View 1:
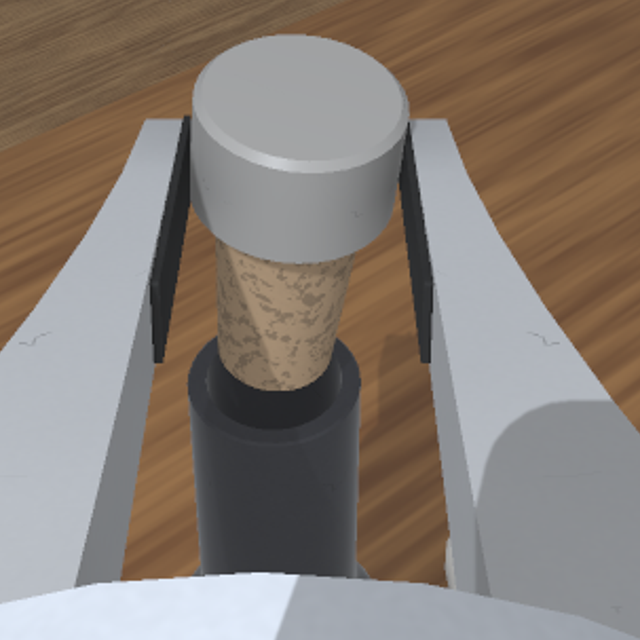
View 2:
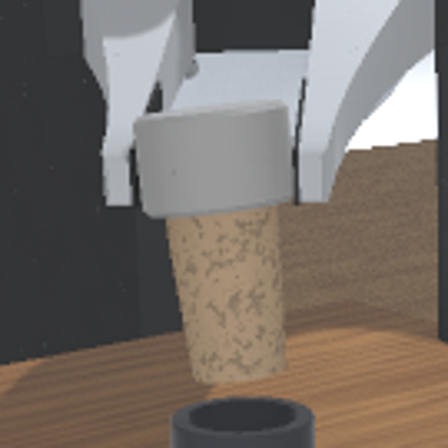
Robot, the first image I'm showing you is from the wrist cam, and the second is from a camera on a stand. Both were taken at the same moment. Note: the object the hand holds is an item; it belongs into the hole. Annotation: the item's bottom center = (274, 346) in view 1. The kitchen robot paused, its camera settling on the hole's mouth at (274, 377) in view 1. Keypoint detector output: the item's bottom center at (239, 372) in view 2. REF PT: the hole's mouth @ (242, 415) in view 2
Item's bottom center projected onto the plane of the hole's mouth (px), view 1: (275, 383)
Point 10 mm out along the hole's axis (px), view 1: (273, 328)
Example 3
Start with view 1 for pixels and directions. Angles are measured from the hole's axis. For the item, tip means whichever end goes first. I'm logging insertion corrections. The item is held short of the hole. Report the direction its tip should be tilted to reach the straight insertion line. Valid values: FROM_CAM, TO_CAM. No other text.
TO_CAM
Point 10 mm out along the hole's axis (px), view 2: (240, 361)
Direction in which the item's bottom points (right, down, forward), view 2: [0.12, 0.98, 0.18]
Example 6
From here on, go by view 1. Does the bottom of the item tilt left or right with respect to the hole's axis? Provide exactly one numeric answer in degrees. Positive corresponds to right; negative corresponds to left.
-5
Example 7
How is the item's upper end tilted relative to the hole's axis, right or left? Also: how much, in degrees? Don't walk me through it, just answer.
5° right
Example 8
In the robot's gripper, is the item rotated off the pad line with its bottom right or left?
Left
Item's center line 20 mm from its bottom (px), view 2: (226, 260)
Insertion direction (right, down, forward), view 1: [0.00, 0.82, 0.57]
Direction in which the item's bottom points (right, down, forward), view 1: [-0.09, 0.78, 0.61]
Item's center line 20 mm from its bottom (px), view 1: (285, 247)
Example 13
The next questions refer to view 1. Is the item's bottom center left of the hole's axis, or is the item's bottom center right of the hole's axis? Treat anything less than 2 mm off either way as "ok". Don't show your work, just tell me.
ok
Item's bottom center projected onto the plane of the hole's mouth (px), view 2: (241, 413)
